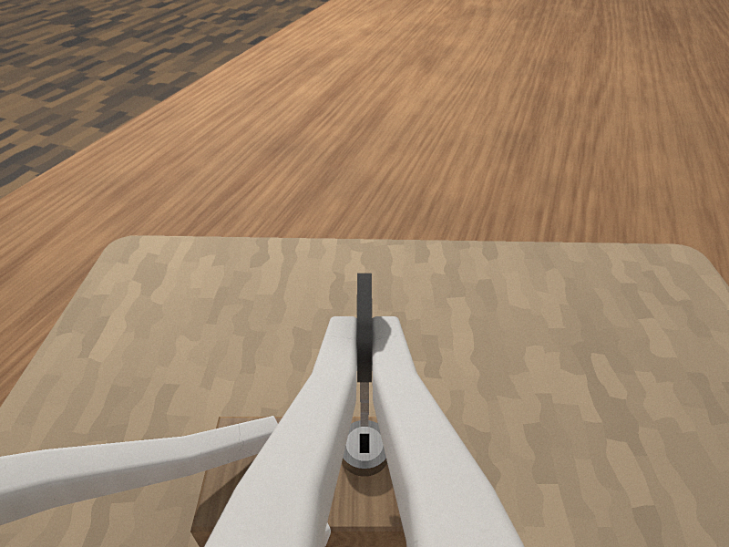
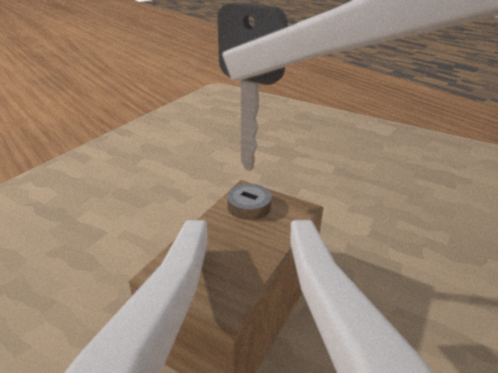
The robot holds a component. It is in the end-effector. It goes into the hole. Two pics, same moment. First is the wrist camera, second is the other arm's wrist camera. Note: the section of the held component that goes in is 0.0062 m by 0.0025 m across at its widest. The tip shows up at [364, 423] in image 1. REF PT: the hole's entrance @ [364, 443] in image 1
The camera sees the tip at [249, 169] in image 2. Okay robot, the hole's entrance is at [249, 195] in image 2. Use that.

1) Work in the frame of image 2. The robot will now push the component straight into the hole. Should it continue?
Yes. It's lined up and straight, so guide it straight in.
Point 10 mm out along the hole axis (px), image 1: [364, 426]
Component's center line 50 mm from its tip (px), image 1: [364, 312]
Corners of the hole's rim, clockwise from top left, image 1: [359, 433], [369, 433], [369, 453], [359, 453]
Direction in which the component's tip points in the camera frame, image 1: [0.00, 0.74, 0.67]
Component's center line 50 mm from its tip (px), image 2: [251, 25]
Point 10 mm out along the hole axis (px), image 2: [249, 173]
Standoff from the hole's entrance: 11.9 mm
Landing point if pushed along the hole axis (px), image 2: [249, 195]
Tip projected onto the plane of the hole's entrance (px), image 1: [364, 443]

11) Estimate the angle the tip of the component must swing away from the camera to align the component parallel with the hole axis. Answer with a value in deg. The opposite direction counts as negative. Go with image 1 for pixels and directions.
0
